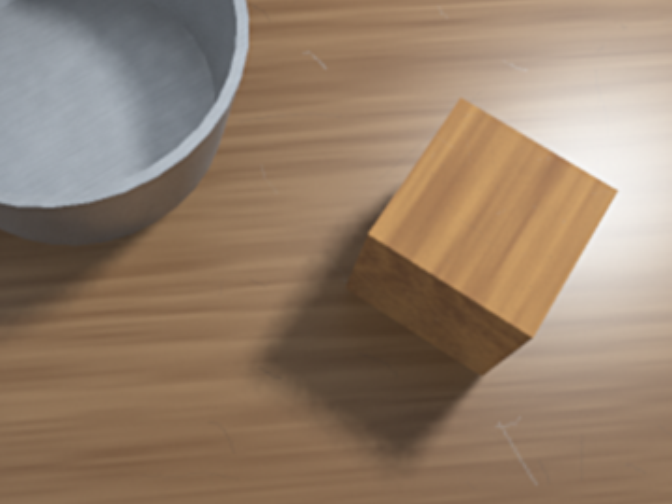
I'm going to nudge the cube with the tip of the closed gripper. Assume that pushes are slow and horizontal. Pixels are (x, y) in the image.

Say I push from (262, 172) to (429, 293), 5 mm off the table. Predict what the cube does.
It slides, and turns counterclockwise by about 20° (seen from above).

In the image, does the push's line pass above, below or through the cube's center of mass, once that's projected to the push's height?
Below it

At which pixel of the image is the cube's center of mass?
(472, 242)
